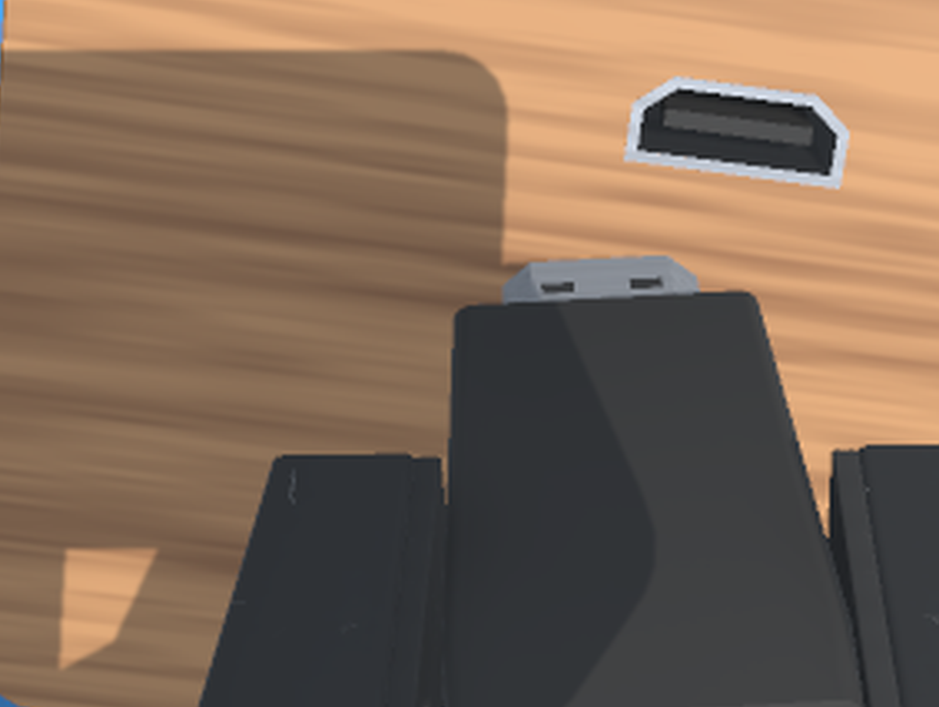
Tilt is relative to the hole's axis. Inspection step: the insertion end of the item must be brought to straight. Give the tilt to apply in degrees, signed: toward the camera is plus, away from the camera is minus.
-7°
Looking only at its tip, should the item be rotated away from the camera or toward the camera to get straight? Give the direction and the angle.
Away from the camera, 7°
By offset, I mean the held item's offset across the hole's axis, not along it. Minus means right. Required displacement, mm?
-12 mm
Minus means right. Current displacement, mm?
12 mm
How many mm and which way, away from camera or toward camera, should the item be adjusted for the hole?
8 mm toward the camera.
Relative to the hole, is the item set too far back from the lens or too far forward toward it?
Too far back from the lens, 8 mm.
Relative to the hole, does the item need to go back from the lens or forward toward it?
Forward toward the lens, 8 mm.
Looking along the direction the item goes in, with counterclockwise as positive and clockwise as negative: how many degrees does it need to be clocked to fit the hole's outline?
-10°
